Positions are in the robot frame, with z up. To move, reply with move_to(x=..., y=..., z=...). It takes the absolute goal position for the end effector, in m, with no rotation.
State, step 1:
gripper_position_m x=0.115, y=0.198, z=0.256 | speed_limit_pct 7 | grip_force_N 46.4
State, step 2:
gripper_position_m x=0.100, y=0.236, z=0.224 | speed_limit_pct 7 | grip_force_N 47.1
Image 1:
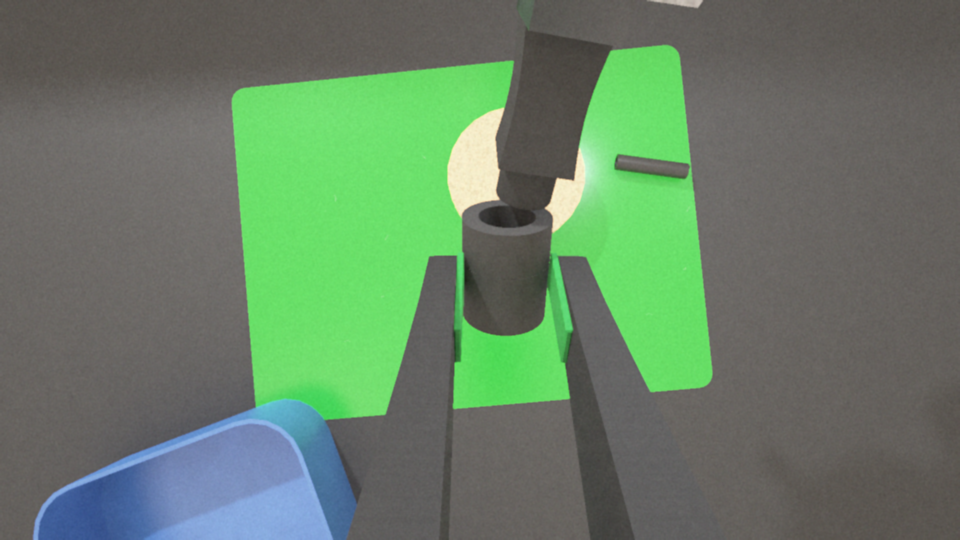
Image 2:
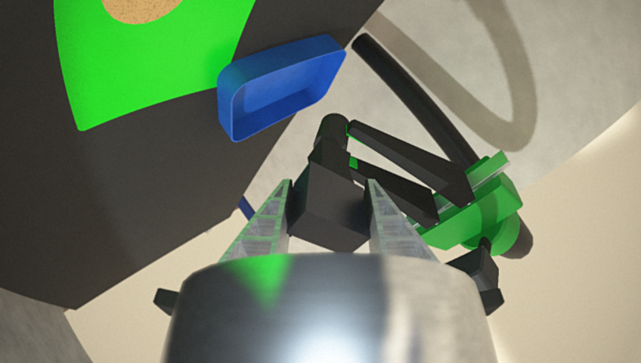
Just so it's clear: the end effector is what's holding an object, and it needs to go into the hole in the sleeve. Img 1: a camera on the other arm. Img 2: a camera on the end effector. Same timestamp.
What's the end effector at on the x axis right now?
0.100 m

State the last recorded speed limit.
7%
